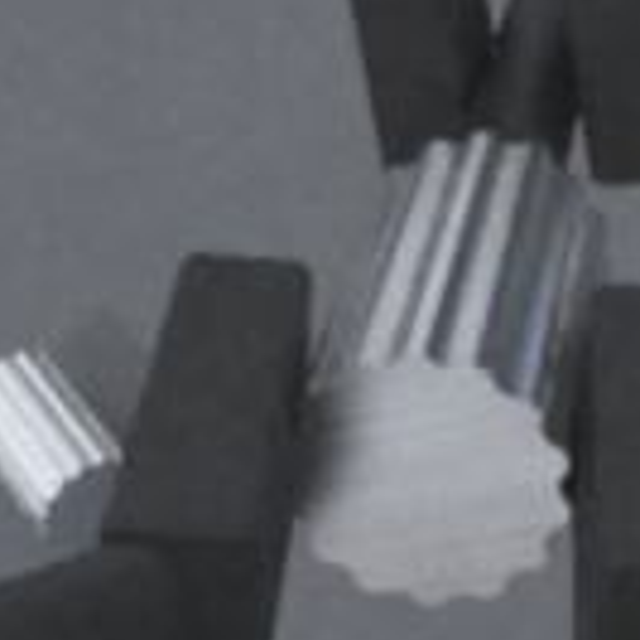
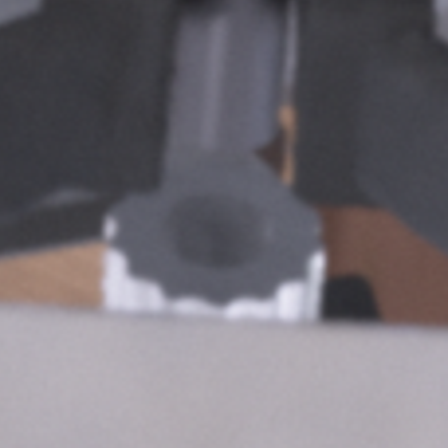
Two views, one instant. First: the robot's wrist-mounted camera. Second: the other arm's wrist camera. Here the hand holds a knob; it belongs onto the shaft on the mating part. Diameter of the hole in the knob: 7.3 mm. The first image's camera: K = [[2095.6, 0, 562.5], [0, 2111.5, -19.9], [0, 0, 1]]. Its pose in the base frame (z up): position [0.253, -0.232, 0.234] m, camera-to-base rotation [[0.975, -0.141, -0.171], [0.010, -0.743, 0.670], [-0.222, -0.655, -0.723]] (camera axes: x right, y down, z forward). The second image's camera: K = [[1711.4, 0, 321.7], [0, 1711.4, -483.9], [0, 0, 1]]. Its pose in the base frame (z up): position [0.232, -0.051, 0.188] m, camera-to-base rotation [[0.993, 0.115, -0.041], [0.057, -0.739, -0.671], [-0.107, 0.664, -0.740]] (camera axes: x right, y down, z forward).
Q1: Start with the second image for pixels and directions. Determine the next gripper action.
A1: It's lined up and straight, so slide it straight on.
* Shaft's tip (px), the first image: [507, 175]
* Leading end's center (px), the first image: [488, 243]
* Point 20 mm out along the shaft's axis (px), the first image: [459, 351]
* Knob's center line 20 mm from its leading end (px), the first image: [433, 444]
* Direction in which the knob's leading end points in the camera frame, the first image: [0.11, -0.38, 0.92]
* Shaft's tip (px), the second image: [226, 117]
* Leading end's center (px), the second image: [215, 229]
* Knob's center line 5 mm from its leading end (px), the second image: [209, 292]
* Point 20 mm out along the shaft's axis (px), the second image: [202, 370]
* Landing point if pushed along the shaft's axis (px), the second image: [226, 118]
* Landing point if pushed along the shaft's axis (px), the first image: [508, 175]
